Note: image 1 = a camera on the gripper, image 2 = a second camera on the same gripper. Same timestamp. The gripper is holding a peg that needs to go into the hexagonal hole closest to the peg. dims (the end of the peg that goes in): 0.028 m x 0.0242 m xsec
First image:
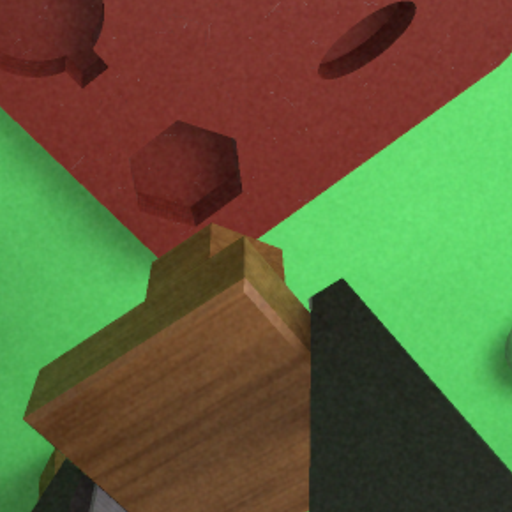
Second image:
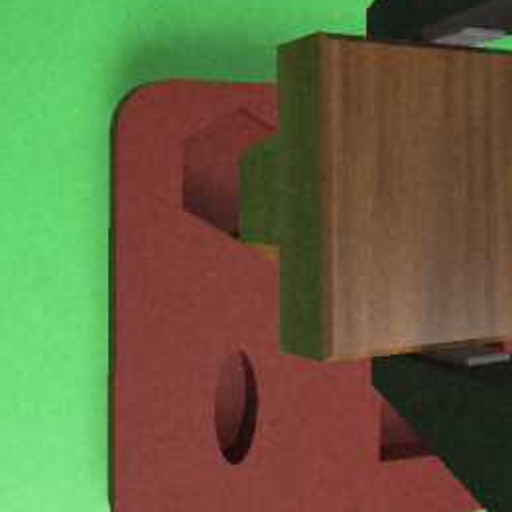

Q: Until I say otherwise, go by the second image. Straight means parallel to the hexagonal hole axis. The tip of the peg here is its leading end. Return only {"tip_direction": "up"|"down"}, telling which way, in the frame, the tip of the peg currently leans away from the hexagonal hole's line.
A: {"tip_direction": "down"}
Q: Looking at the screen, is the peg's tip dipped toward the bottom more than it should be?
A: Yes
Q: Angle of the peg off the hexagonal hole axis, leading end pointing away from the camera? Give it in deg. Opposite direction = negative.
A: -7
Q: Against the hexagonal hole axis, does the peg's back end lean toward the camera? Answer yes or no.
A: no
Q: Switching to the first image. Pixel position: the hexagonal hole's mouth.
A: [186, 175]
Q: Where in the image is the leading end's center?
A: [221, 287]
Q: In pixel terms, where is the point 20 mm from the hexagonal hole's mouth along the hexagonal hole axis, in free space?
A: [197, 219]
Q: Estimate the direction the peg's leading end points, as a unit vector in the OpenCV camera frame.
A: [0.00, -0.46, 0.89]
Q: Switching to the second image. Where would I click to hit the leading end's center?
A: [304, 197]
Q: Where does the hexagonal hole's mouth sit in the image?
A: [240, 174]
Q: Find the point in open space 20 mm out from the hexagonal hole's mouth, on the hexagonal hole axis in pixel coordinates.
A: [268, 181]
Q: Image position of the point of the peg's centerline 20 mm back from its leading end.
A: [368, 196]
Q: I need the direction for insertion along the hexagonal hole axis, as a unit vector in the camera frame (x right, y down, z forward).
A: [-0.37, -0.09, 0.92]
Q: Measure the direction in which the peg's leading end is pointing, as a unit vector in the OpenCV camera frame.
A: [-0.51, 0.01, 0.86]
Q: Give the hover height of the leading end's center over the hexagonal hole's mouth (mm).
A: 45
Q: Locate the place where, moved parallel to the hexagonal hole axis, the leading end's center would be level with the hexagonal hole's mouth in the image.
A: [235, 179]
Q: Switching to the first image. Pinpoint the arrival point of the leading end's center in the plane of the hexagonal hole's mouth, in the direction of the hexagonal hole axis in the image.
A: [193, 176]
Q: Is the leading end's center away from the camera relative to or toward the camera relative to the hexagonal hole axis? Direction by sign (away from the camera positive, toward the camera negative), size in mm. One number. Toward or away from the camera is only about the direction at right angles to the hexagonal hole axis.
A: +1
